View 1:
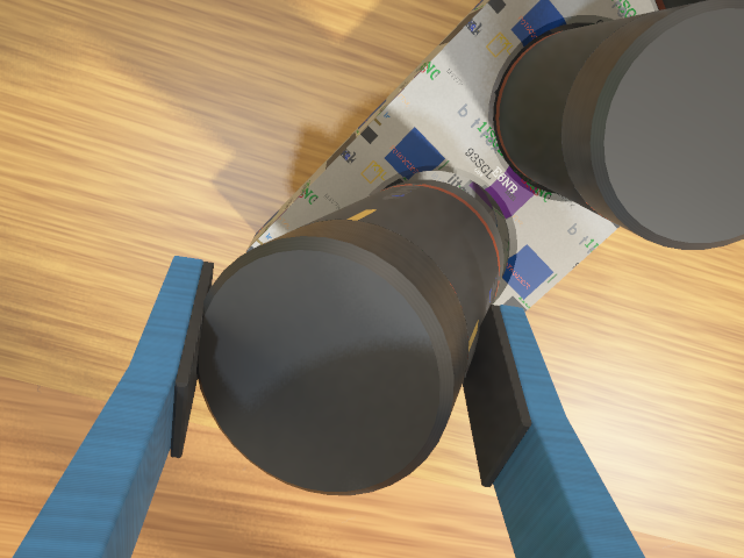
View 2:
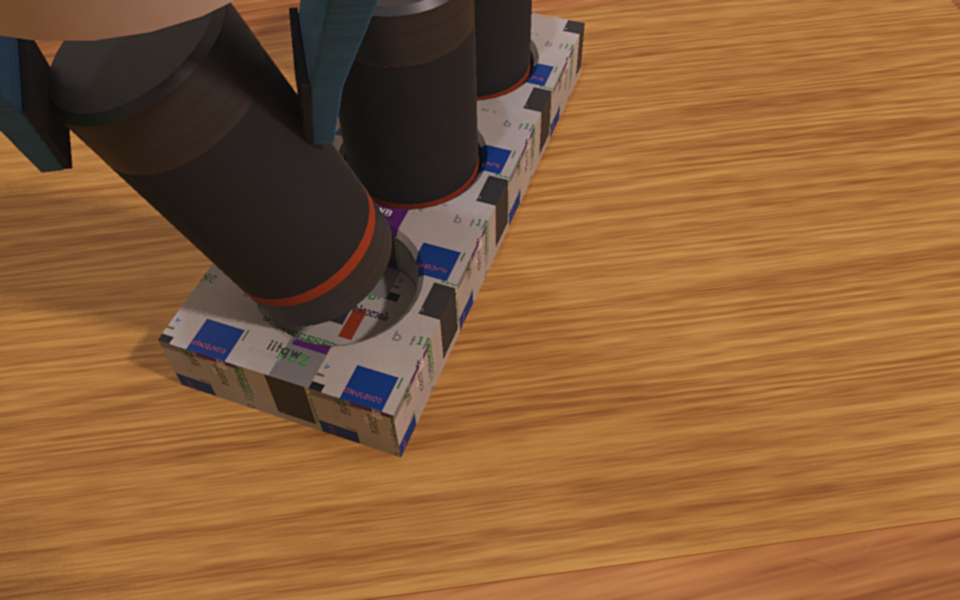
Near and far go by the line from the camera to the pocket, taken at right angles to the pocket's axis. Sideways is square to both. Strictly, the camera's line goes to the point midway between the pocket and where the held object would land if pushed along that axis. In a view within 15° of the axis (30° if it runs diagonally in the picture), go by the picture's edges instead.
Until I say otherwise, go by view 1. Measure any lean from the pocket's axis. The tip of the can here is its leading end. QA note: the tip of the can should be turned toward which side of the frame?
Left

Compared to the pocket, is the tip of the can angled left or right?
Right.

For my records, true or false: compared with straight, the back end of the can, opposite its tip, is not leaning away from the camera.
True

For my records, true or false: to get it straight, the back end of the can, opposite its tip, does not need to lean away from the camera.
False

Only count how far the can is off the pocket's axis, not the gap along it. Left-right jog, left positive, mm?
-2.7 mm

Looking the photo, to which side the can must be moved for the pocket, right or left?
Right

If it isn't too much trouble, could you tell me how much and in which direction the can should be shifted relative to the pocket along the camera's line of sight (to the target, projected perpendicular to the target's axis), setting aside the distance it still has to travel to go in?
2.1 mm away from the camera

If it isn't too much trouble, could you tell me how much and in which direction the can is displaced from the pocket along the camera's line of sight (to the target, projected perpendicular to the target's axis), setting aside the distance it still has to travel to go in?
2.1 mm toward the camera

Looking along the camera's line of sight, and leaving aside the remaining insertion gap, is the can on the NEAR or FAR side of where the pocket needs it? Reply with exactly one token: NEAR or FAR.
NEAR
